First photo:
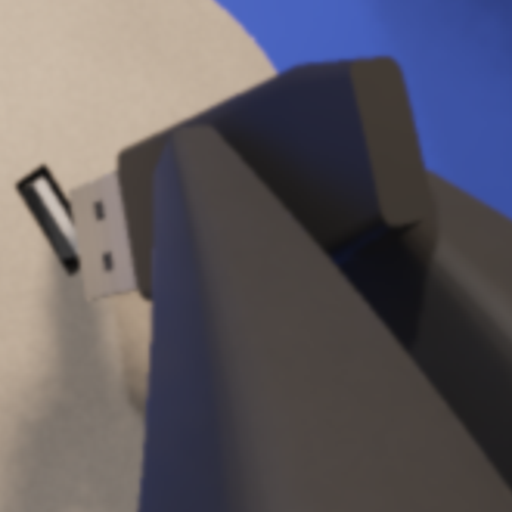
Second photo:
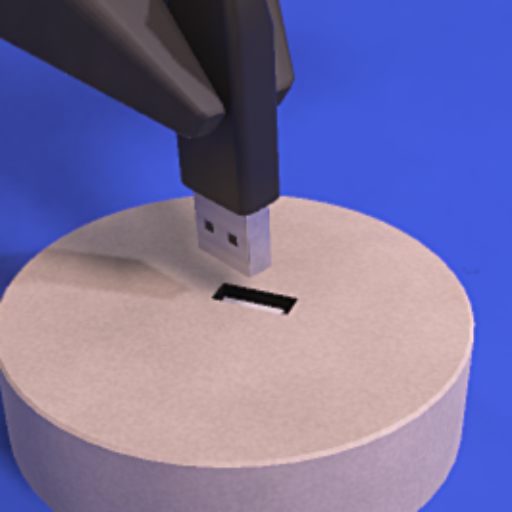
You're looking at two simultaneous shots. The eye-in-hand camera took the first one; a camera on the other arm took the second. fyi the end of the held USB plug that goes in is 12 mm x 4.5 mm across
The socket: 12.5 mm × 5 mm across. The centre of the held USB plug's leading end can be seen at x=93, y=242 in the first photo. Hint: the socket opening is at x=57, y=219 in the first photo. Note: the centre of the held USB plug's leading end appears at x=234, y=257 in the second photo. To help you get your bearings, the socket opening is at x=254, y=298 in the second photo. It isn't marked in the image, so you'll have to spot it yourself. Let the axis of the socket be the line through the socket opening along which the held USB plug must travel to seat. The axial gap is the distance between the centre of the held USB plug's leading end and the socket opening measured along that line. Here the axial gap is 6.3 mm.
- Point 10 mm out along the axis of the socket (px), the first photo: x=97, y=205
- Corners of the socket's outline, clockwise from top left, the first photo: x=12, y=184, x=44, y=161, x=101, y=253, x=69, y=278
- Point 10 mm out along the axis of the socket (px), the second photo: x=253, y=243
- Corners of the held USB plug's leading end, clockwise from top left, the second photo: x=197, y=248, x=219, y=236, x=272, y=266, x=250, y=279
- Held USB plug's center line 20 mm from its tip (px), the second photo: x=226, y=143
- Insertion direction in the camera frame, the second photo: [0.11, 0.83, 0.55]
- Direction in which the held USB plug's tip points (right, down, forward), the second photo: [0.15, 0.79, 0.59]
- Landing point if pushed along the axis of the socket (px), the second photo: x=235, y=291
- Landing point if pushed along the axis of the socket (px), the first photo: x=68, y=249
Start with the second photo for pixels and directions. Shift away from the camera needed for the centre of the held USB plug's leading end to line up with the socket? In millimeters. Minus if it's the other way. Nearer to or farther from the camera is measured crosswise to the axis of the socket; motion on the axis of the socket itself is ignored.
-2.1
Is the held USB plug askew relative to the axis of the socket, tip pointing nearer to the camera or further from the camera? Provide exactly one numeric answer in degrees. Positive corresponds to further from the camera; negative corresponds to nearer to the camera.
4
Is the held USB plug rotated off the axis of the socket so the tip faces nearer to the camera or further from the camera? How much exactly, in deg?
Further, 4°
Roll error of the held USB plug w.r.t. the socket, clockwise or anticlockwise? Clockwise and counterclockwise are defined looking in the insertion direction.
Clockwise
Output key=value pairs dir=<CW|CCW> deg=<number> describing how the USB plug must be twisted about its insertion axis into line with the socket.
dir=CCW deg=25
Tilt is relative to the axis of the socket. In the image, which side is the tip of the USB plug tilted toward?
Right
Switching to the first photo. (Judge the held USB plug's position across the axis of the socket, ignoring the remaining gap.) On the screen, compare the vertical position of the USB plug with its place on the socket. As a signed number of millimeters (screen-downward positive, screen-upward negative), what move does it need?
-3.6 mm
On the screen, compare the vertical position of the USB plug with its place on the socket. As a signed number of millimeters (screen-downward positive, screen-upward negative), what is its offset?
+3.6 mm
